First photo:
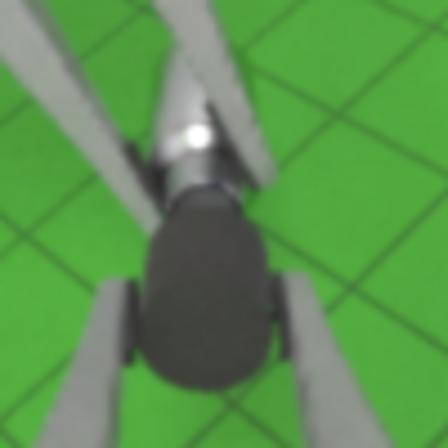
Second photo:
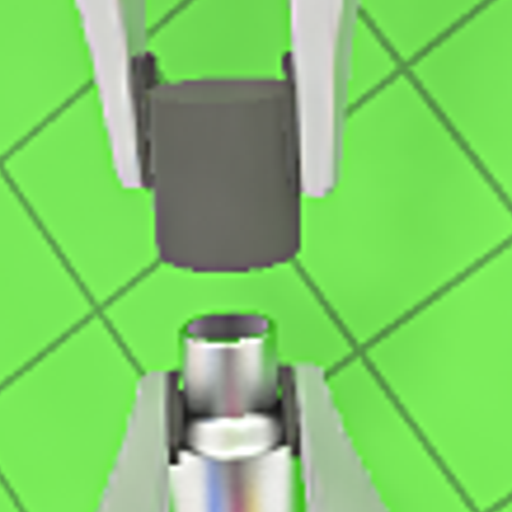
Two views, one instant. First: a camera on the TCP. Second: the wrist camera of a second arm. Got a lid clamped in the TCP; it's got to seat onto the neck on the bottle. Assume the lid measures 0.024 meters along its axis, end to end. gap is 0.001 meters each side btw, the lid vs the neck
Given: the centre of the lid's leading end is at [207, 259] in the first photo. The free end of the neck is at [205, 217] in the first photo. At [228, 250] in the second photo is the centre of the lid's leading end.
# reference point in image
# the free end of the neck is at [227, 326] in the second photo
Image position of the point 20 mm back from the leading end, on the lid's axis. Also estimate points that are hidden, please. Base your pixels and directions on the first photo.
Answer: [204, 323]

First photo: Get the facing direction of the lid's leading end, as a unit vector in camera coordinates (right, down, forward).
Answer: [0.03, -0.50, 0.87]

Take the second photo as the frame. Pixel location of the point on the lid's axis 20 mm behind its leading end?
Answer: [223, 116]

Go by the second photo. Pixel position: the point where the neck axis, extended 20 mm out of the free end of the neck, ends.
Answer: [220, 197]

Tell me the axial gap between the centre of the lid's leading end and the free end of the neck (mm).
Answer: 11.4 mm

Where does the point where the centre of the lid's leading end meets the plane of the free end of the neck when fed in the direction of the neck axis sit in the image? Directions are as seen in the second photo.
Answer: [232, 322]

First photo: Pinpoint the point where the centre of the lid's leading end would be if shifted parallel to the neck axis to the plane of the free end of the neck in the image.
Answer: [206, 227]

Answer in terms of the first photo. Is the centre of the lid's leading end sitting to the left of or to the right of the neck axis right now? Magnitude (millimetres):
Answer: right, 0.2 mm

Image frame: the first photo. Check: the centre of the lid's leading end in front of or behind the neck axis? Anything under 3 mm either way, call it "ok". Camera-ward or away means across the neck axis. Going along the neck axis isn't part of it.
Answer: ok
